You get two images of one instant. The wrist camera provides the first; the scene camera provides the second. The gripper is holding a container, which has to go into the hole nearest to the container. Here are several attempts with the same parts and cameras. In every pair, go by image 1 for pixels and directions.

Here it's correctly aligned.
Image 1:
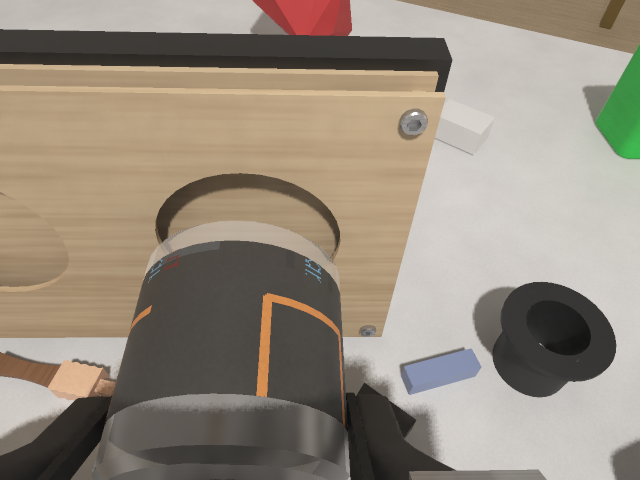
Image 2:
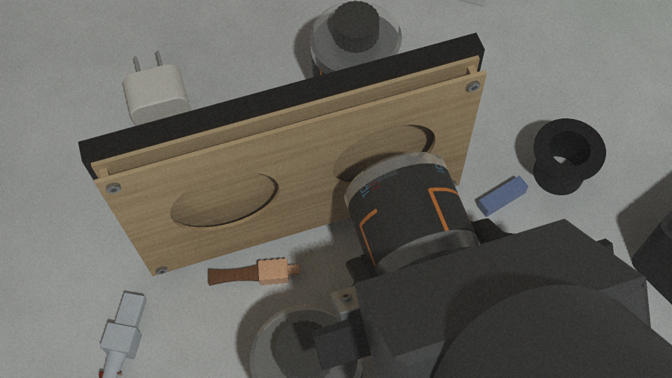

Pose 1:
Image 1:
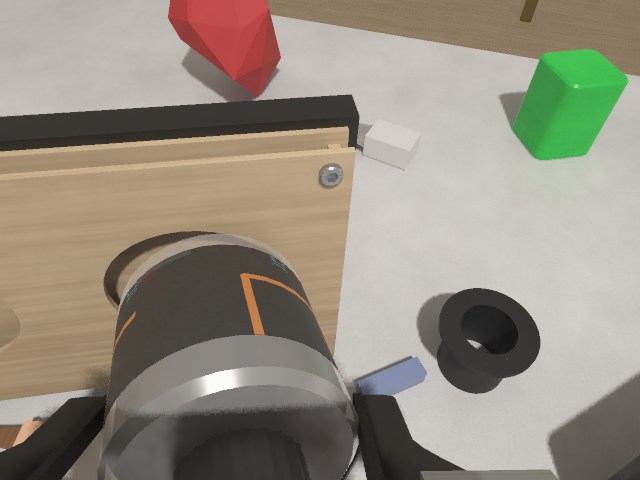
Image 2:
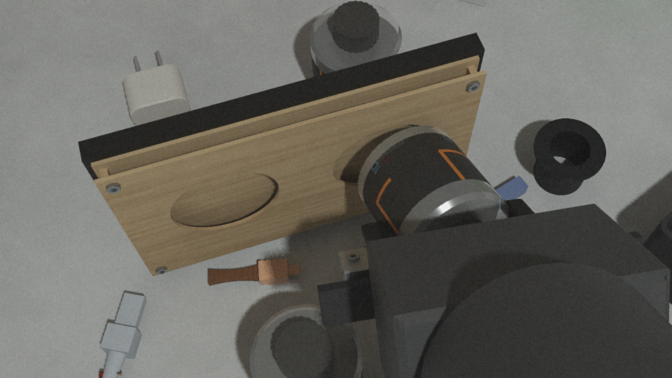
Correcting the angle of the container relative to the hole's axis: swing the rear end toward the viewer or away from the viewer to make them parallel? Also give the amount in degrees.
away, 20°

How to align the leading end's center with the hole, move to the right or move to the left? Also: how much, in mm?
left, 5 mm

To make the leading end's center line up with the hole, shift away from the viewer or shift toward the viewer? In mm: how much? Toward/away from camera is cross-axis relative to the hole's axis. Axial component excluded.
away, 5 mm

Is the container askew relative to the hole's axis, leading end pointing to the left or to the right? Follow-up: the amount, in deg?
left, 4°

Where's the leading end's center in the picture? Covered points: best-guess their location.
[215, 308]

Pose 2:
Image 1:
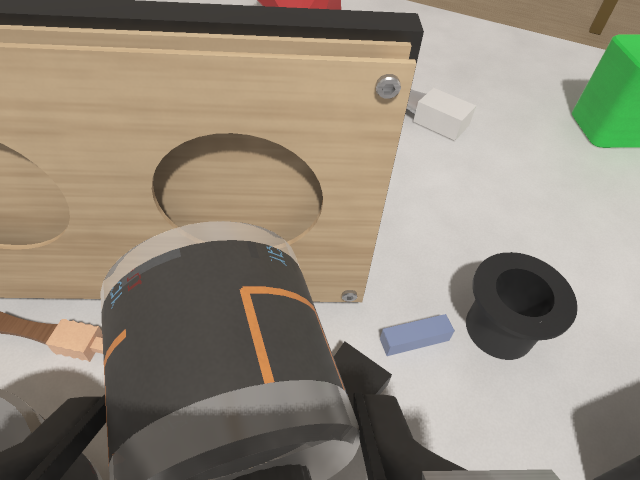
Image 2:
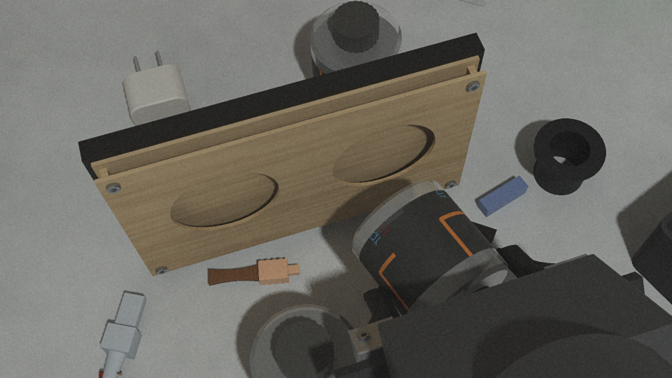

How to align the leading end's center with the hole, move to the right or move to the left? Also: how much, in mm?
right, 6 mm

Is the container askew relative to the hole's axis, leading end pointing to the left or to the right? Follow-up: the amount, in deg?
left, 17°

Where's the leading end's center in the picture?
[204, 281]

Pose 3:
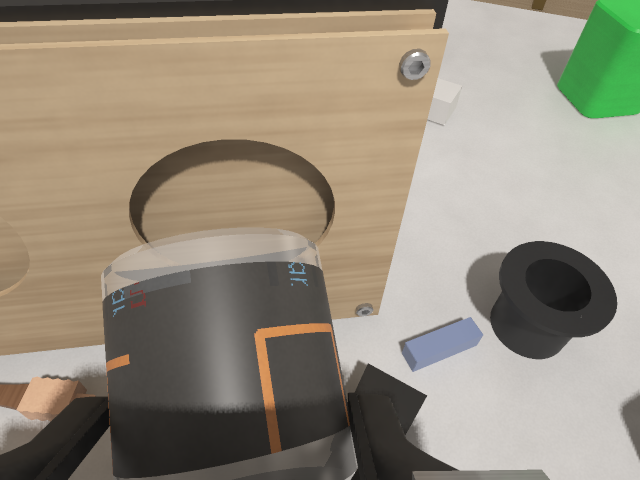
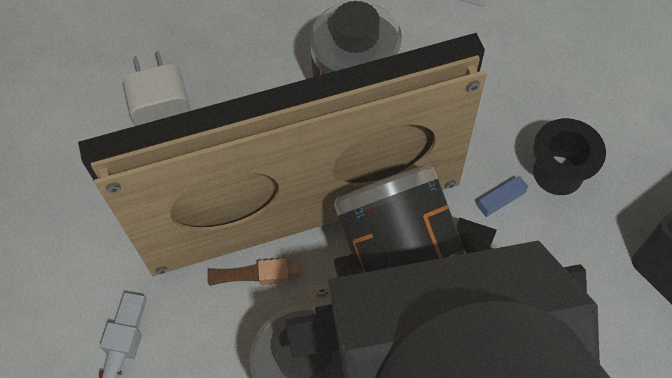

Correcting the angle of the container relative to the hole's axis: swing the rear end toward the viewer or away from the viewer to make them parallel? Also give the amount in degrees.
toward, 23°

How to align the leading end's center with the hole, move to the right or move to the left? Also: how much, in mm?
right, 5 mm

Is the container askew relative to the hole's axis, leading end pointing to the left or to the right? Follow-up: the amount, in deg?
left, 6°

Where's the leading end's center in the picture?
[214, 259]

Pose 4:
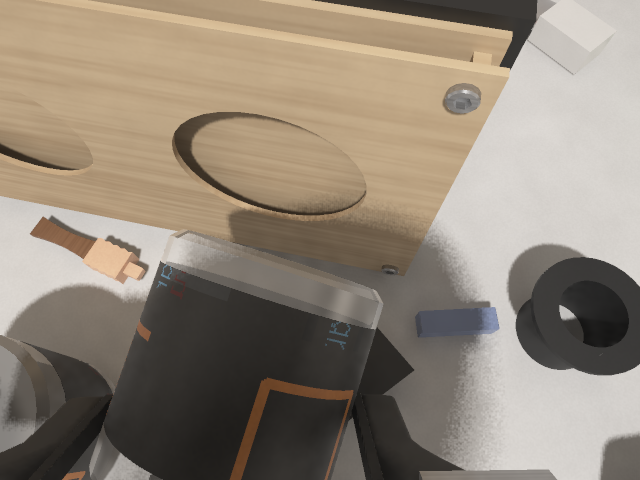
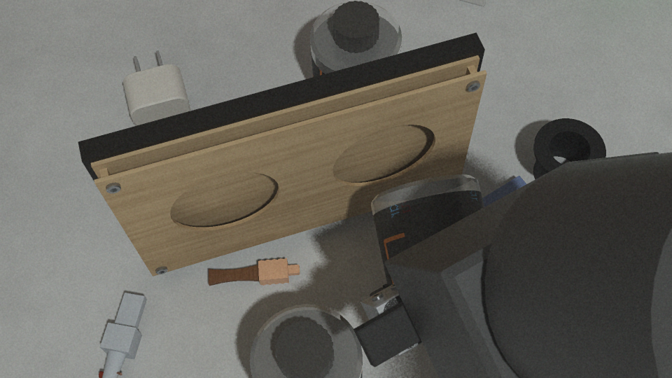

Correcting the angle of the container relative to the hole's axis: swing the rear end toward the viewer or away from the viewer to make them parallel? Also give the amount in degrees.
toward, 17°

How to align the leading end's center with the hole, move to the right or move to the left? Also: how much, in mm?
left, 8 mm

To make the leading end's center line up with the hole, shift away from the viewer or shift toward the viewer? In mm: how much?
away, 8 mm

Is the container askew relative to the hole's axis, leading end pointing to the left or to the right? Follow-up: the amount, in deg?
right, 3°

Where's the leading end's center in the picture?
[281, 261]

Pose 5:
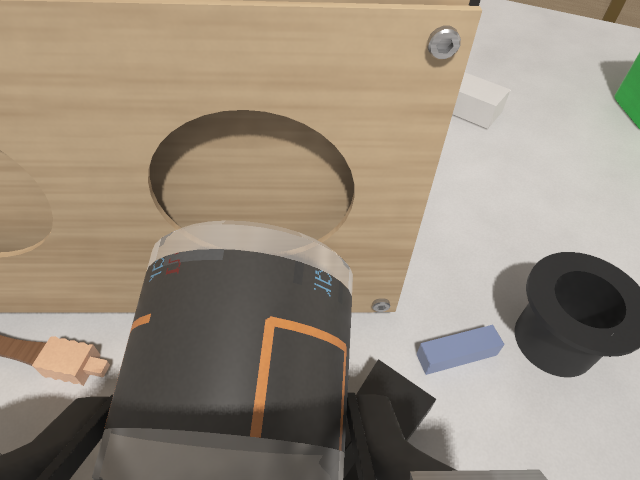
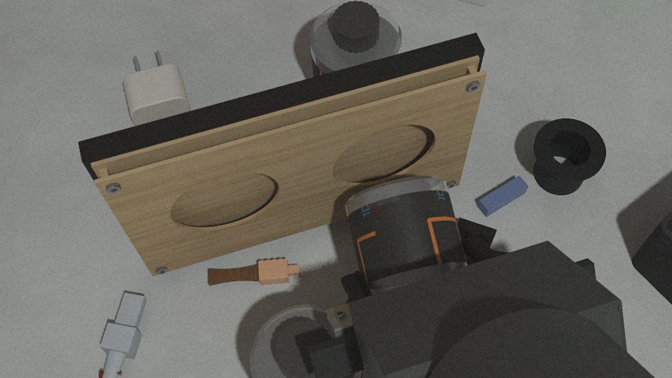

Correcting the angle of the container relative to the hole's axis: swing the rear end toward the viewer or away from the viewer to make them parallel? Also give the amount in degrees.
toward, 13°

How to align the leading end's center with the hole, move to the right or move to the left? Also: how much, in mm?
left, 2 mm

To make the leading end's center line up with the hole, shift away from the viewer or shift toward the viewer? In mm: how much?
toward, 10 mm

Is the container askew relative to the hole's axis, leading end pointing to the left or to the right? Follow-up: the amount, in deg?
right, 3°

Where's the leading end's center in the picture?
[255, 265]
